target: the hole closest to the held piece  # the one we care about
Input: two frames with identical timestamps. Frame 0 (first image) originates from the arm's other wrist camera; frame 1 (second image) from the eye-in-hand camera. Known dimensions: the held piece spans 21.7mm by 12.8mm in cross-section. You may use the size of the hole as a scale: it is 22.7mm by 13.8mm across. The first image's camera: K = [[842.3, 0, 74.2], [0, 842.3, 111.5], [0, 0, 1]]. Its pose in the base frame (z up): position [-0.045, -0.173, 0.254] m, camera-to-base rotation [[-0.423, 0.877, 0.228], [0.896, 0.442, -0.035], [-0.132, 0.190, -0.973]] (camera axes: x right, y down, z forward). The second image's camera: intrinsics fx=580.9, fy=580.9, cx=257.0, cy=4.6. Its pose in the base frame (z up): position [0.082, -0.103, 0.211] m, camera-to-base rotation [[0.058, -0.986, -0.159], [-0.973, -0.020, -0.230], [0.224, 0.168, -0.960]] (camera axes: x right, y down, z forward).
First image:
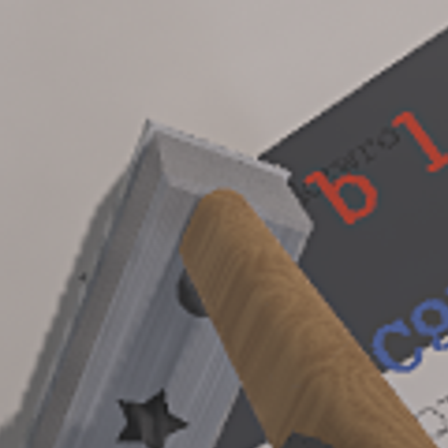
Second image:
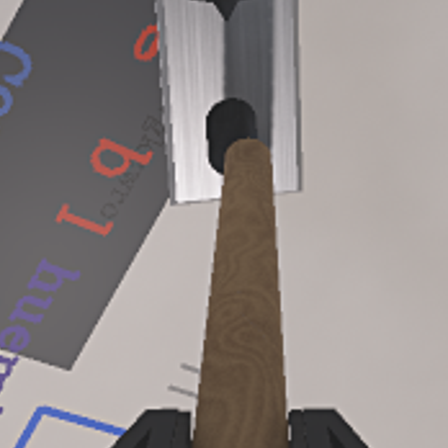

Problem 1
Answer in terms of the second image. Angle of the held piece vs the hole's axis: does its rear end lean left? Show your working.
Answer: Tip at [248, 174]
50 mm back along its center line: [245, 299]
If it were straight, that would be at [281, 294]
The difference has a component of 35.9 px left
At about 5.31 px/mm, that's 35.9 / 5.31 = 6.8 mm
Its rear end leans asin(6.8 / 50) = 8° that way, so its tip points right
Answer: yes
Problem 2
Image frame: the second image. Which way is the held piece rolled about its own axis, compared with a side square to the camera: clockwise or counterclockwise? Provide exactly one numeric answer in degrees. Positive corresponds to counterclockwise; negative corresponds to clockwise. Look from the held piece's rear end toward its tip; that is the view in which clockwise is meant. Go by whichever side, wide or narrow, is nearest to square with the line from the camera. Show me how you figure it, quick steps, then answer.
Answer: Across its tip, its midline runs from [227, 174] to [269, 174]
Square to the camera, that would run from [227, 173] to [269, 174]
So it's rolled about 2° counterclockwise
Answer: 2
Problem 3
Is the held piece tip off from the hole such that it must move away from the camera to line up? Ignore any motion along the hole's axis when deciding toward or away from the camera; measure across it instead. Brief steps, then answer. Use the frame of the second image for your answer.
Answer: The second image: tip at [248, 174], hole at [232, 137]
The first image: tip at [214, 230], hole at [212, 274]
Let g be the gap along the axis, d the offset away from the second image's camera, and s the offset to the right in the second image
s ≈ 1.9 mm
In the second image it looks 10.6 mm out along the axis: 0.4 g + 0.92 d - 0.01 s = 10.6
In the first image it looks -9.6 mm out along the axis: 0.41 g - 0.83 d - 0.38 s = -9.6
Solving: g = 0.9 mm, d = 11.1 mm
Answer: no
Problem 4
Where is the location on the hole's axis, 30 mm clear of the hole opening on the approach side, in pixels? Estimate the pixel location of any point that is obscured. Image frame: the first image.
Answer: [229, 335]
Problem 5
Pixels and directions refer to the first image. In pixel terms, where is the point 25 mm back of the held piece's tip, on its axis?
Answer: [243, 279]
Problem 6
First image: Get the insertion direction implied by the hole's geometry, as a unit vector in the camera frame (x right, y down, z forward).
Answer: [0.05, -0.22, 0.97]
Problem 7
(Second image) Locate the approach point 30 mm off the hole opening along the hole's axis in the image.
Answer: [244, 191]
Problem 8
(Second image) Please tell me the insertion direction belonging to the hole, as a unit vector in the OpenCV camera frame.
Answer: [-0.14, -0.17, 0.98]
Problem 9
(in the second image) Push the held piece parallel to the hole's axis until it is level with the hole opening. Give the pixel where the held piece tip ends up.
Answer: [248, 172]
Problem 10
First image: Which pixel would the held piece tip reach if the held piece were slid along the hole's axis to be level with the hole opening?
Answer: [213, 229]
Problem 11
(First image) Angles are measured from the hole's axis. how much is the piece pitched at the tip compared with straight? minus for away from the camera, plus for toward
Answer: +4°
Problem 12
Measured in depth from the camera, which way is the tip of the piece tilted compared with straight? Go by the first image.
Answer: Toward the camera
